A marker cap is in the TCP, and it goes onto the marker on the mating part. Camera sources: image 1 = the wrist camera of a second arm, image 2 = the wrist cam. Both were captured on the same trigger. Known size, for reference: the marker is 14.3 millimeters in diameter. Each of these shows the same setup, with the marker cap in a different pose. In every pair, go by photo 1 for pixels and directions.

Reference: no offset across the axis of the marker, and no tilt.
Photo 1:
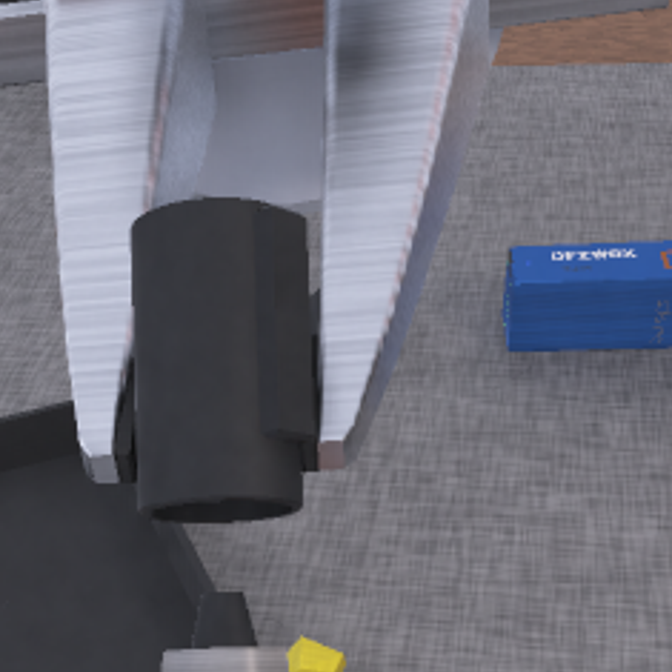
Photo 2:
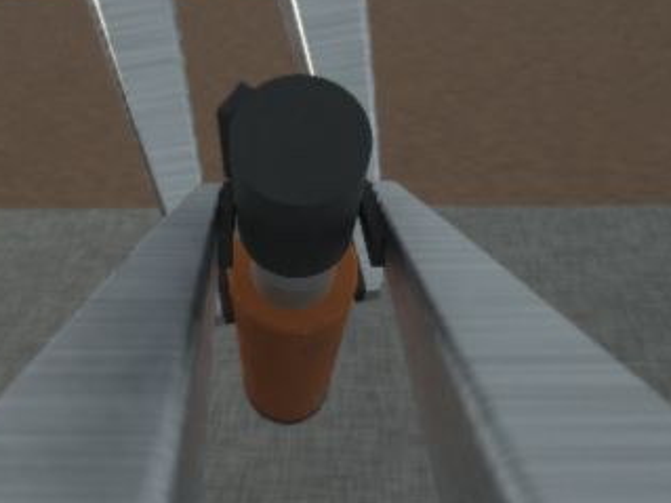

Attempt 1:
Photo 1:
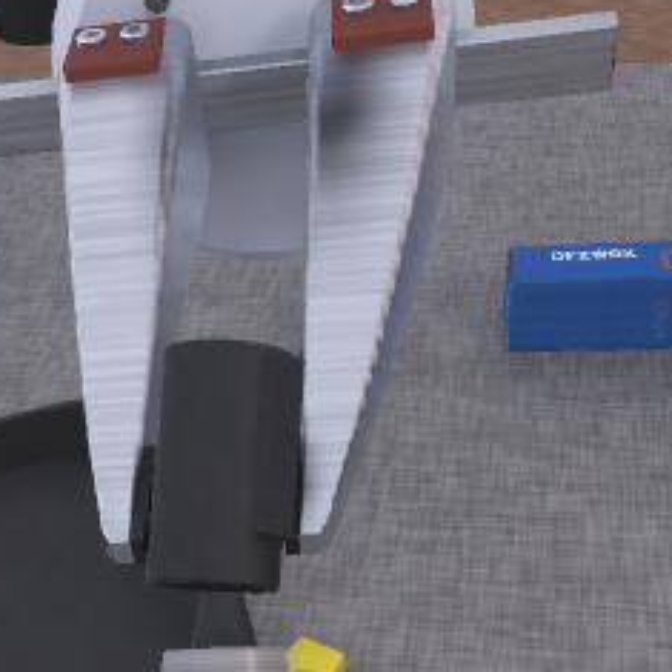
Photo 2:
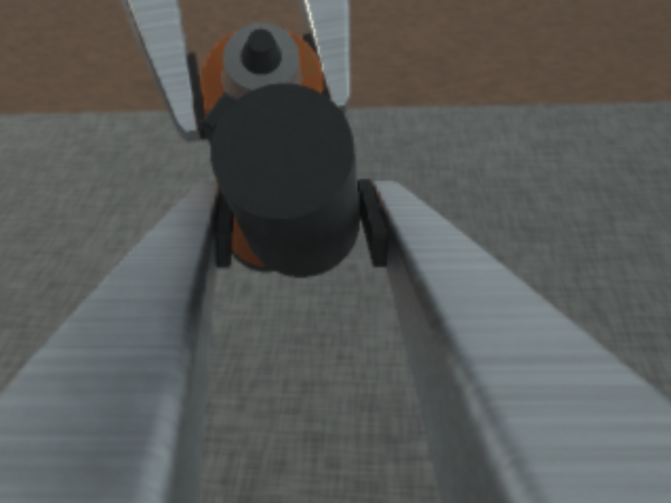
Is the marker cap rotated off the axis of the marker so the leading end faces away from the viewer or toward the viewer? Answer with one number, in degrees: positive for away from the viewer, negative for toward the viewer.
1
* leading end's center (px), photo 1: [212, 587]
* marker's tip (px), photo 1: [223, 593]
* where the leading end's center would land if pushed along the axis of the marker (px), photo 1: [213, 614]

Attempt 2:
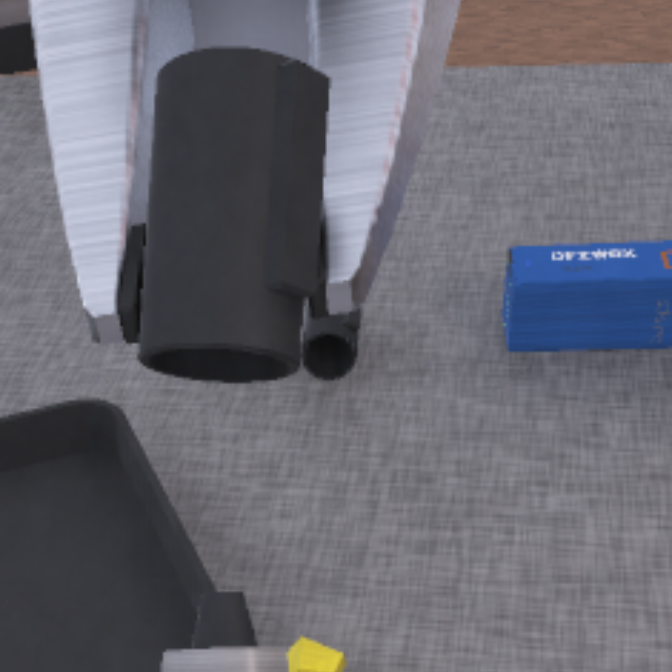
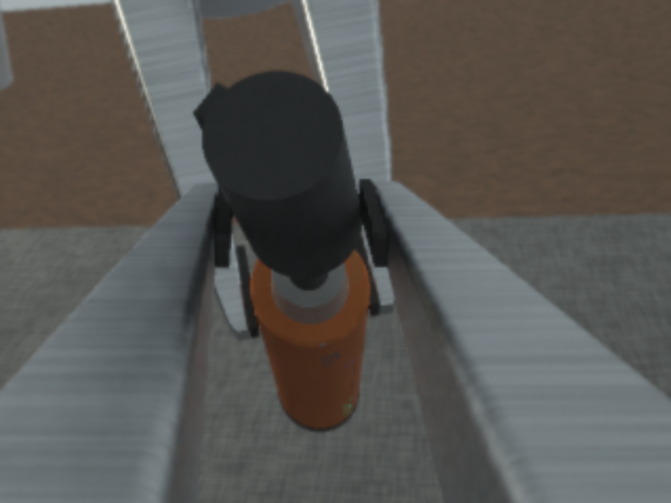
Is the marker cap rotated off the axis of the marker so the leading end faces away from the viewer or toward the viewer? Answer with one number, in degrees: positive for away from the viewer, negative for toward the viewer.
2
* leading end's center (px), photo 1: [218, 365]
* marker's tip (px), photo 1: [223, 593]
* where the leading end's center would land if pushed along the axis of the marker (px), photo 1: [225, 594]

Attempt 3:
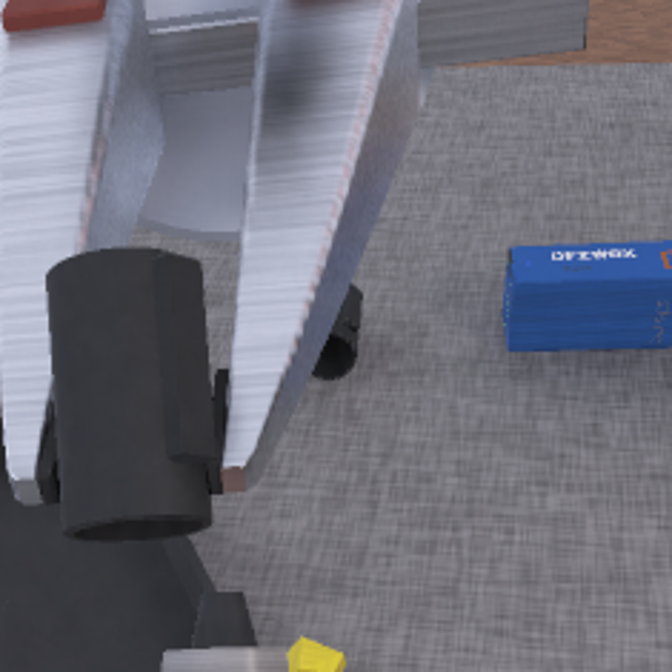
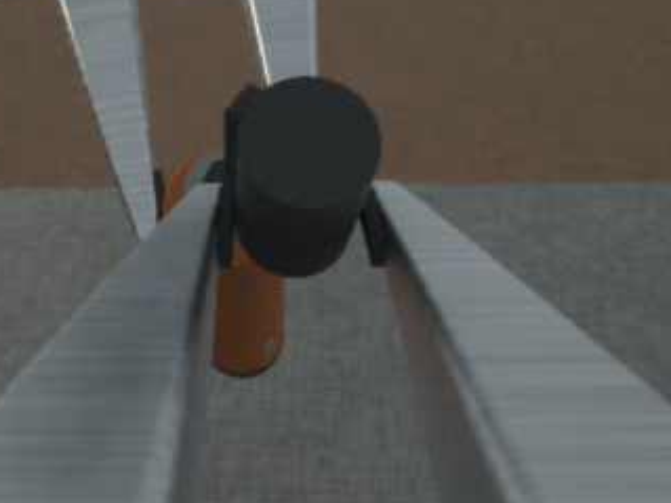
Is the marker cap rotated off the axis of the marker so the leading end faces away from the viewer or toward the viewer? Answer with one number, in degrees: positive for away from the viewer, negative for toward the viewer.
-1
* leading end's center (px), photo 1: [138, 530]
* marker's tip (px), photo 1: [223, 593]
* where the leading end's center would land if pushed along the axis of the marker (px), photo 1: [140, 605]

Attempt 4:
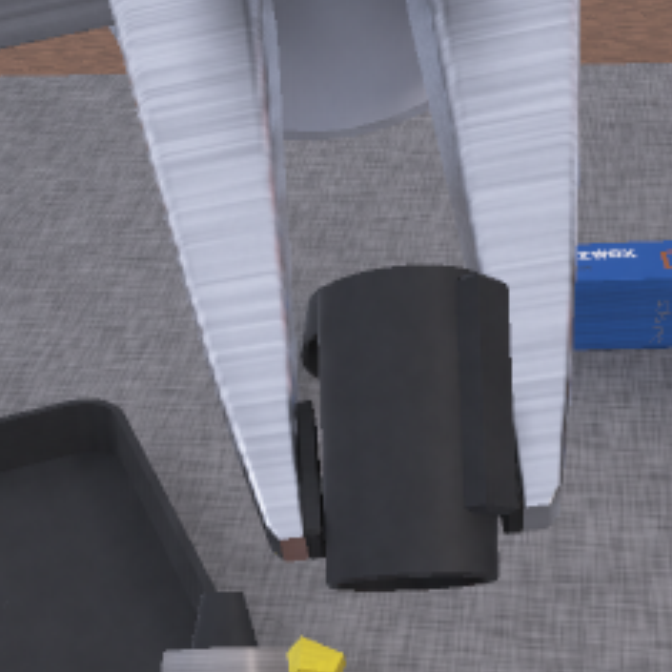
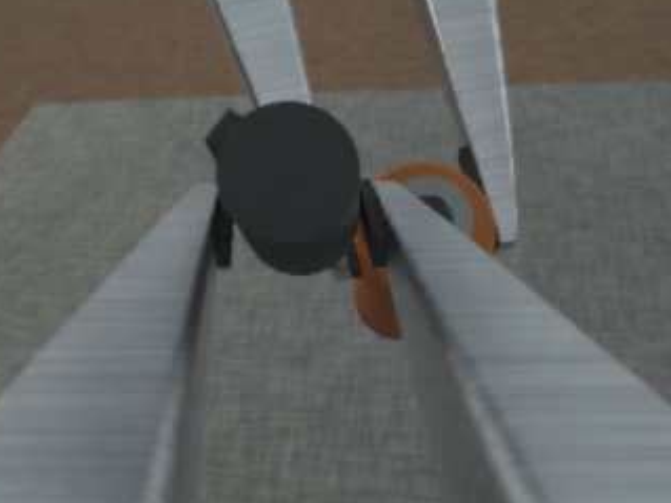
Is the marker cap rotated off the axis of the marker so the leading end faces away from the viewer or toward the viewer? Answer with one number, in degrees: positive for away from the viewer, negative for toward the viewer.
0
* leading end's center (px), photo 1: [411, 584]
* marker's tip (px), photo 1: [223, 593]
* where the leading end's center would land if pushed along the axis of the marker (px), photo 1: [411, 585]
